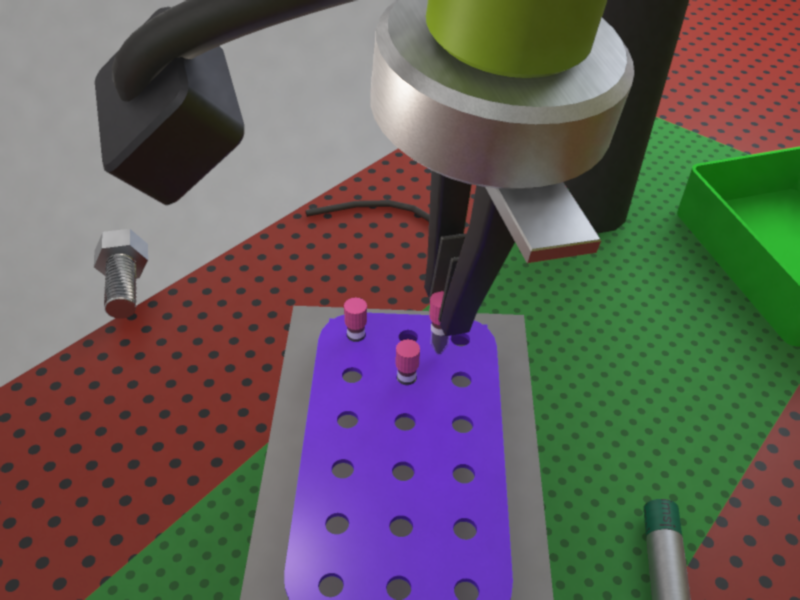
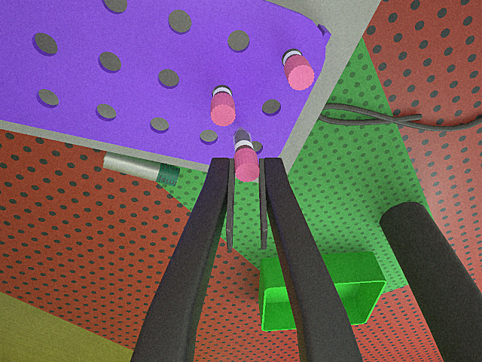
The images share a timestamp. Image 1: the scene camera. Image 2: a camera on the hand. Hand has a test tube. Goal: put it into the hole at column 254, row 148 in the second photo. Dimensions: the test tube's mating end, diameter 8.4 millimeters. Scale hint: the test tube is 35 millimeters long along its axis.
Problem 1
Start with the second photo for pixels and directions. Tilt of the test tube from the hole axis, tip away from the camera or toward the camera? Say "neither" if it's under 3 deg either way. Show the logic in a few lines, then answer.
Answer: Tip at [240, 128]
30 mm back along its center line: [246, 165]
If it were straight, that would be at [244, 165]
The difference has a component of 0.2 px toward the camera
At about 1.82 px/mm, that's 0.2 / 1.82 = 0.1 mm
Its tail end leans asin(0.1 / 30) = 0° that way
Final answer: neither
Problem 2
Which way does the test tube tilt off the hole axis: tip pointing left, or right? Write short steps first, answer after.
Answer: Tip at [240, 128]
30 mm back along its center line: [246, 165]
If it were straight, that would be at [244, 165]
The difference has a component of 1.8 px right
At about 2.33 px/mm, that's 1.8 / 2.33 = 0.8 mm
Its tail end leans asin(0.8 / 30) = 2° that way, so its tip points left
Final answer: left
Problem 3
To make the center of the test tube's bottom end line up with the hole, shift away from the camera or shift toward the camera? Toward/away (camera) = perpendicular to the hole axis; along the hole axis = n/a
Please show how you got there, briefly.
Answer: The second photo: tip at [240, 128], hole at [254, 148]
The first photo: tip at [438, 353], hole at [460, 339]
Let g be the gap along the axis, d the offset away from the second photo's camera, and s the offset to the right in the second photo
s ≈ -5.6 mm
In the second photo it looks -10.8 mm out along the axis: 0.59 g + 0.81 d + 0.02 s = -10.8
In the first photo it looks -9.1 mm across the axis (right is positive): 0.85 d - 0.52 s = -9.1
Solving: g = 1.3 mm, d = -14.1 mm
Final answer: away
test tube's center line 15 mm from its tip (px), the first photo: [440, 331]
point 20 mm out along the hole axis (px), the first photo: [463, 309]
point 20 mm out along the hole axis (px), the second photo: [258, 172]
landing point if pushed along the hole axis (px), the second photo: [240, 127]
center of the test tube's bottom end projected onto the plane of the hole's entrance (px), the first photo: [438, 355]
